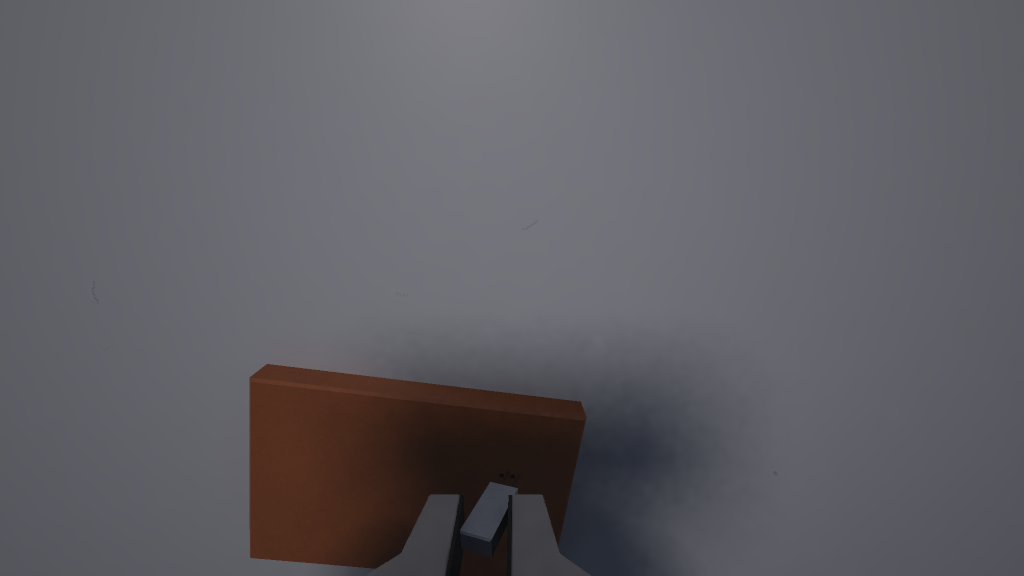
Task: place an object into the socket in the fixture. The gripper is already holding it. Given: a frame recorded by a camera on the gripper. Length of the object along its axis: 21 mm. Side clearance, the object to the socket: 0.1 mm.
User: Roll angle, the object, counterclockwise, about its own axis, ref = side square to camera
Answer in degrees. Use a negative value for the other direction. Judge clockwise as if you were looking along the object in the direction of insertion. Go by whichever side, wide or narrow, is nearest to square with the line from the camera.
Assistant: +25
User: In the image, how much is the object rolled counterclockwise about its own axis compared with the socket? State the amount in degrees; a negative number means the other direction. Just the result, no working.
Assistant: +9
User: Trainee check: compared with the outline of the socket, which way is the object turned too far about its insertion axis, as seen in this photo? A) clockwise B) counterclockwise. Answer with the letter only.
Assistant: B
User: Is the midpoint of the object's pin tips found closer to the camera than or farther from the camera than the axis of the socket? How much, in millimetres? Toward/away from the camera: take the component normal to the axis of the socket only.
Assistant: Closer, 2.3 mm
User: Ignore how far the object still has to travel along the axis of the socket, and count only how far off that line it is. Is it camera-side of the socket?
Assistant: Yes.
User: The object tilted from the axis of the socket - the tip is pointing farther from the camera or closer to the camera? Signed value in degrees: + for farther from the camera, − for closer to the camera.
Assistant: +4
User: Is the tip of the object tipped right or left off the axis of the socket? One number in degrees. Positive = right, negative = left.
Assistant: +21
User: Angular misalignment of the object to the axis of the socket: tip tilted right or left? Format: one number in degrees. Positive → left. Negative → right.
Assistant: -21
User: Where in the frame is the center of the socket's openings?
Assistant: (507, 476)
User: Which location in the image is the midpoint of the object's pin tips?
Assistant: (514, 474)
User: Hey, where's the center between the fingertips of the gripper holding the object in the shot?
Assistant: (486, 516)
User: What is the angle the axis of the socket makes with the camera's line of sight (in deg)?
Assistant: 39 deg
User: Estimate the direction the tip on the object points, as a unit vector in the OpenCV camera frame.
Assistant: [0.32, -0.17, 0.93]
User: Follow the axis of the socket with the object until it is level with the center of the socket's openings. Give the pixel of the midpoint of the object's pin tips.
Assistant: (513, 467)
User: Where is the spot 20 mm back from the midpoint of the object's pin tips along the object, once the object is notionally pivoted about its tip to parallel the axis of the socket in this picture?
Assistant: (518, 552)
